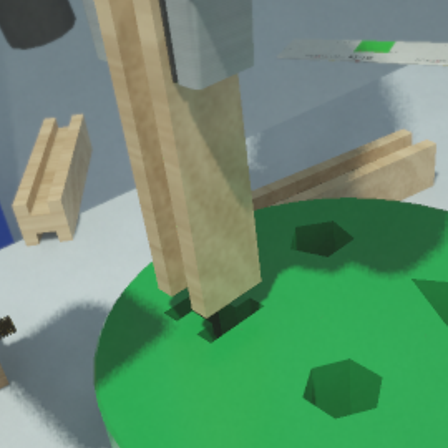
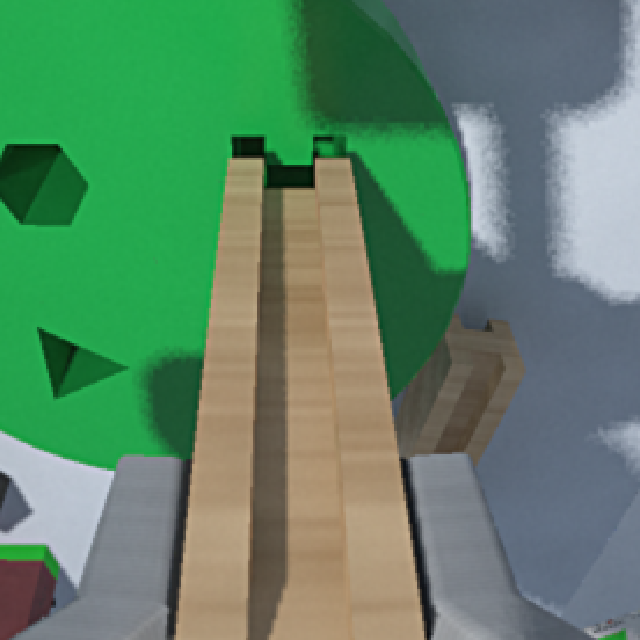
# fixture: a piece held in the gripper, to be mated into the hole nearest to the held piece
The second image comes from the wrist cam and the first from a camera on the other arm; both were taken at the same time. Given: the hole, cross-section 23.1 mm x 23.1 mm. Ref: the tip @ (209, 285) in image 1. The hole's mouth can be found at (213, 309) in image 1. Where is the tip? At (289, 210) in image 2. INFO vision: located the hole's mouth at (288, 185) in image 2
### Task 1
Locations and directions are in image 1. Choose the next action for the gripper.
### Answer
It's lined up and straight, so push it straight in.
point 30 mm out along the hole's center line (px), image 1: (200, 230)
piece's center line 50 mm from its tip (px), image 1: (184, 137)
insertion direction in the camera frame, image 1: [0.10, 0.79, 0.60]
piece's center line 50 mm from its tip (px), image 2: (292, 391)
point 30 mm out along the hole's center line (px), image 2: (290, 270)
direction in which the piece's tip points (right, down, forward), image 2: [-0.01, -0.47, 0.88]
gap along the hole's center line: 9.8 mm
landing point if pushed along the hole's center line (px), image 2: (288, 185)
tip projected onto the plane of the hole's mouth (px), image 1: (213, 309)

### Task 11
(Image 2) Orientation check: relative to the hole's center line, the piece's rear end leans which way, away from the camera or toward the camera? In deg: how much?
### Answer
0°
